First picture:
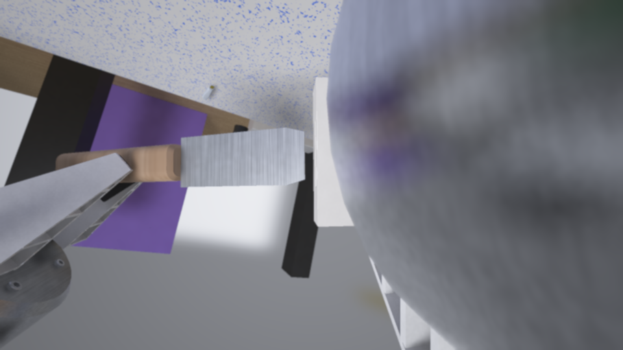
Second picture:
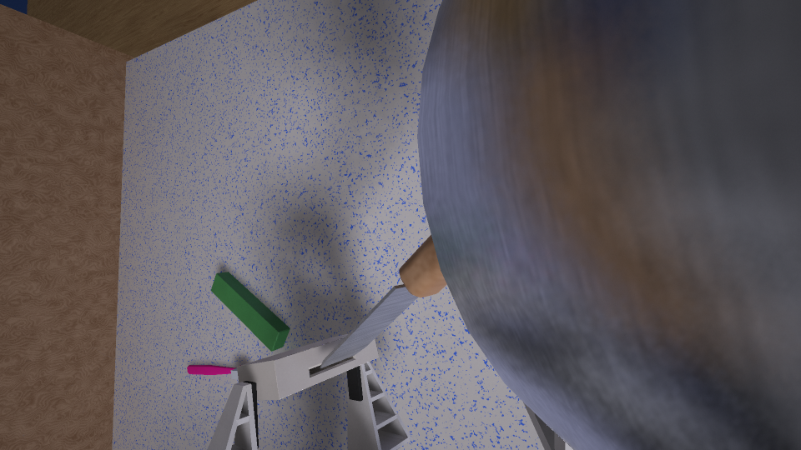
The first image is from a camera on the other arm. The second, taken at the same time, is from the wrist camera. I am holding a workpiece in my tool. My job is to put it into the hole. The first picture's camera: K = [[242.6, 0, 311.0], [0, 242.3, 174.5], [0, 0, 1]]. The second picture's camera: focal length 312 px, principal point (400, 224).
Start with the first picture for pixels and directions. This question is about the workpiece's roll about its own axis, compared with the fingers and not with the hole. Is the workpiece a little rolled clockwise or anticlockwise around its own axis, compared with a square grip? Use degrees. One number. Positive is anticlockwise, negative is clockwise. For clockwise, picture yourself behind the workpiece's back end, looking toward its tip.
0.3
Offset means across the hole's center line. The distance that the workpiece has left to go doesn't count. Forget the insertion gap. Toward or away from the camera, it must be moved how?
Toward the camera
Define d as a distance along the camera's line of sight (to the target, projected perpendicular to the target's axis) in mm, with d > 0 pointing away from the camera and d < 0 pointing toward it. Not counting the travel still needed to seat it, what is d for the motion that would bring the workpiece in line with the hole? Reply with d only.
-0.8
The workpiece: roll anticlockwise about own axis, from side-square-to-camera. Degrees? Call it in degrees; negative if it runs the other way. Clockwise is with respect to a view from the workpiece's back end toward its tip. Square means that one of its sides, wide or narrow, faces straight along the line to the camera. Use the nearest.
8.1
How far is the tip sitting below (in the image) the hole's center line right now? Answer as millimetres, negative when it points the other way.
0.7
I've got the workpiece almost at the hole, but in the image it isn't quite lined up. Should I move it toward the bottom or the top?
top
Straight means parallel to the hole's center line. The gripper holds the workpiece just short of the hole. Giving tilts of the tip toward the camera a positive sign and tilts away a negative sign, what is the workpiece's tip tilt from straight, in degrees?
+21.9°
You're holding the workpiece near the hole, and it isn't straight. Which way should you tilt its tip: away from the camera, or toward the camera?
away
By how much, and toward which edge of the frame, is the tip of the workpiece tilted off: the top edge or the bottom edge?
3.2° toward the top edge
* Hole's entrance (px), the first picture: (315, 153)
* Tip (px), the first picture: (304, 155)
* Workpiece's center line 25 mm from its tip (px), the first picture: (251, 158)
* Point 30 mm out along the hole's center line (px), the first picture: (241, 153)
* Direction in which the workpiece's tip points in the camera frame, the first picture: [0.95, -0.03, -0.31]
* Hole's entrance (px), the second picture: (333, 363)
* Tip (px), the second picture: (337, 361)
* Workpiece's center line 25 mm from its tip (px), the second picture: (364, 335)
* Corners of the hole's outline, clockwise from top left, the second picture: (310, 369), (353, 353), (354, 358), (311, 375)
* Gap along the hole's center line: 4.5 mm
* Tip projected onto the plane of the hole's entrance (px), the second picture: (332, 361)
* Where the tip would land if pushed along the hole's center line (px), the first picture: (315, 155)
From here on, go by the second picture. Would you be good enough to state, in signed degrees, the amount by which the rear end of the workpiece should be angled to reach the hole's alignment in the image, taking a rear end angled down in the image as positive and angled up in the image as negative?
+21.6°
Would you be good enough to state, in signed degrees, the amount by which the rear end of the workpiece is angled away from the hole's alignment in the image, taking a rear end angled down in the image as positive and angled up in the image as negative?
-21.6°
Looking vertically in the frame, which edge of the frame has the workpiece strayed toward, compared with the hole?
The top edge
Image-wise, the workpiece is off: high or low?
High
